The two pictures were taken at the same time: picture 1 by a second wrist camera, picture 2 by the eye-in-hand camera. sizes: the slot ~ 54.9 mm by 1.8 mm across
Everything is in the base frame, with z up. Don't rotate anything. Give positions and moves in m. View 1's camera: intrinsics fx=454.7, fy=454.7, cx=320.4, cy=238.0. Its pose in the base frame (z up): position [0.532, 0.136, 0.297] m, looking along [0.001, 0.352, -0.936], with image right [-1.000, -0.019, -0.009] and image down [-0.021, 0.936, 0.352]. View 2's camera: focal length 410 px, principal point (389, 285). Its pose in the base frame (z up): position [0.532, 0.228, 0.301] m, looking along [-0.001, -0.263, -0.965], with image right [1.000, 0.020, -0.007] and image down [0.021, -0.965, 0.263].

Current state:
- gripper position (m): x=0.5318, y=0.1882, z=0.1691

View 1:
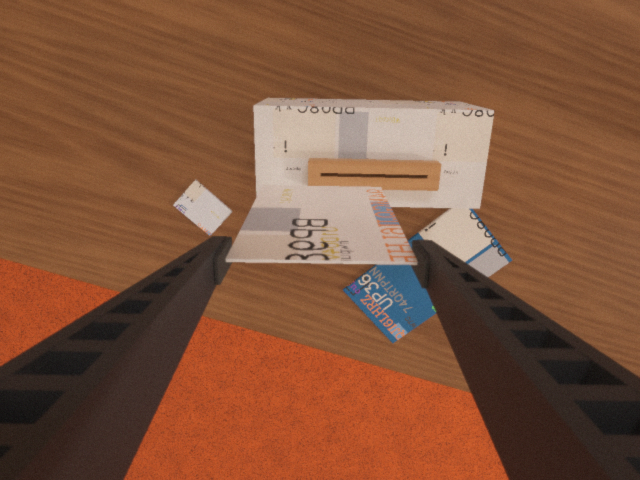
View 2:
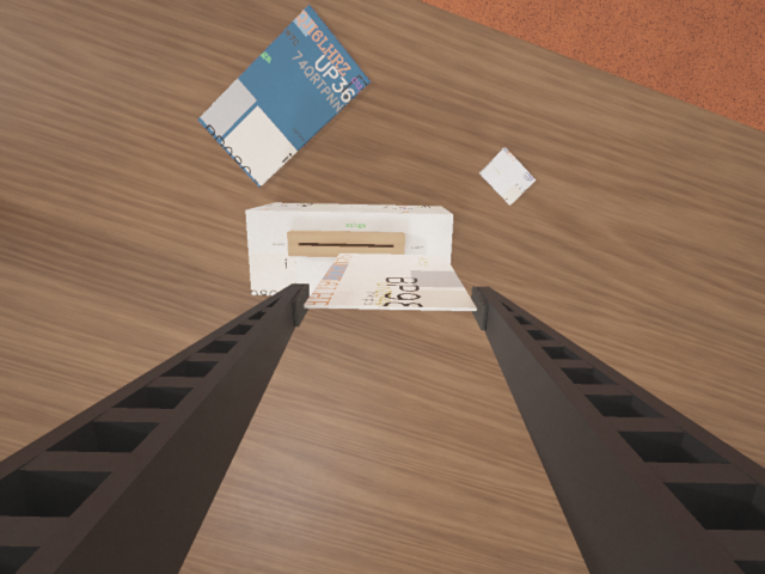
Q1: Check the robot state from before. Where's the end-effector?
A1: x=0.5318, y=0.1882, z=0.1691
